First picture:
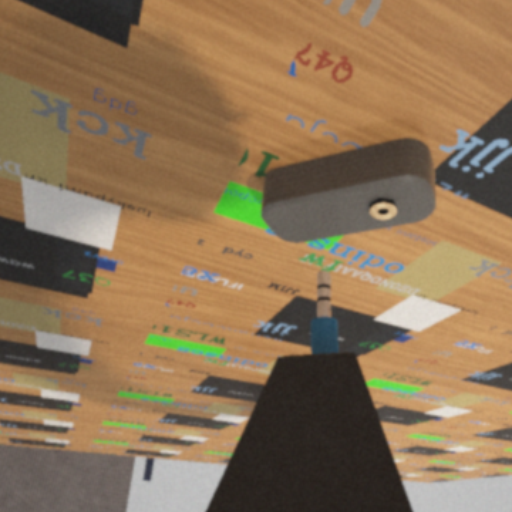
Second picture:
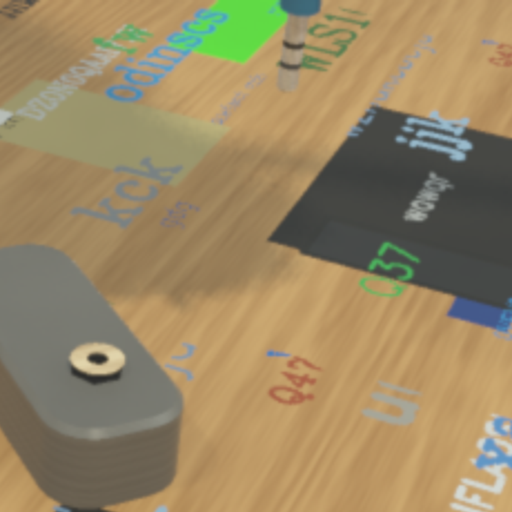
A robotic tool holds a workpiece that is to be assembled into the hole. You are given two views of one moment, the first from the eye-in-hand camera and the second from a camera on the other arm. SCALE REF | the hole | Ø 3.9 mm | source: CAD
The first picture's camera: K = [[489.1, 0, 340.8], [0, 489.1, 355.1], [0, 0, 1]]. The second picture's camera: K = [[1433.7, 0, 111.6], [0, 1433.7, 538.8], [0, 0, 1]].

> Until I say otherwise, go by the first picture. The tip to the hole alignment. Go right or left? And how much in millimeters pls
17 mm right
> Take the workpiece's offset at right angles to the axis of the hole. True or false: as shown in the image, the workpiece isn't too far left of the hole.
False
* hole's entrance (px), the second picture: [97, 358]
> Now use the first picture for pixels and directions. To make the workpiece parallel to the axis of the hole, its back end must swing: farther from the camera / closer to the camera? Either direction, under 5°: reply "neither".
neither
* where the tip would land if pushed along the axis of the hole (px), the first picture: [329, 144]
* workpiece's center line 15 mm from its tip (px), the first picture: [324, 325]
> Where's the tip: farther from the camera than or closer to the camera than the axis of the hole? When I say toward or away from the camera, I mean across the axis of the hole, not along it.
closer
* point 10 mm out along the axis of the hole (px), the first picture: [383, 236]
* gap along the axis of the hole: 42 mm
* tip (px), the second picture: [286, 89]
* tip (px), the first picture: [323, 272]
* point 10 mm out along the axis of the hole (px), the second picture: [100, 309]
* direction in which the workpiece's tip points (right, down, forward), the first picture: [-0.03, -0.94, 0.34]
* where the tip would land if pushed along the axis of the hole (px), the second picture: [255, 304]
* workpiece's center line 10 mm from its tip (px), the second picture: [295, 31]
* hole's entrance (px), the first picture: [383, 211]
